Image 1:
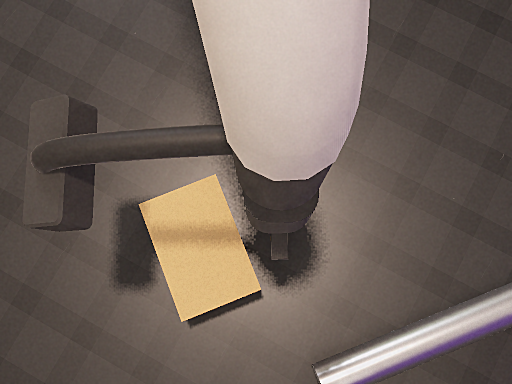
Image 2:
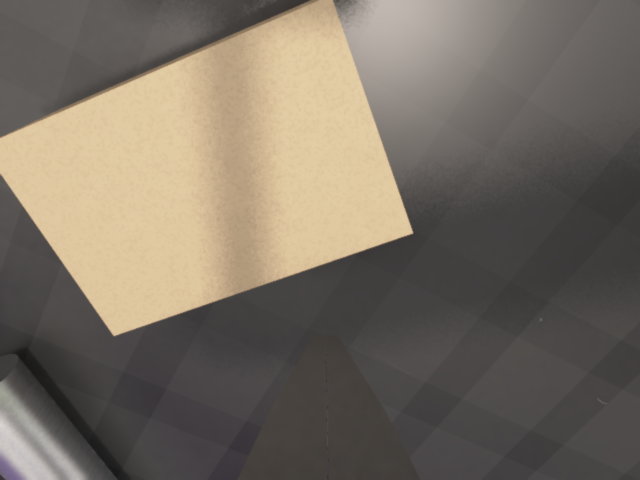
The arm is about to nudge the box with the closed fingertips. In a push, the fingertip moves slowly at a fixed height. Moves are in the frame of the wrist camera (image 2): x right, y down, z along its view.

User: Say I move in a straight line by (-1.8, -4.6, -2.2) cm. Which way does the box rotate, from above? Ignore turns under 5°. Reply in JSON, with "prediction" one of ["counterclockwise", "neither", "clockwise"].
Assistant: {"prediction": "counterclockwise"}
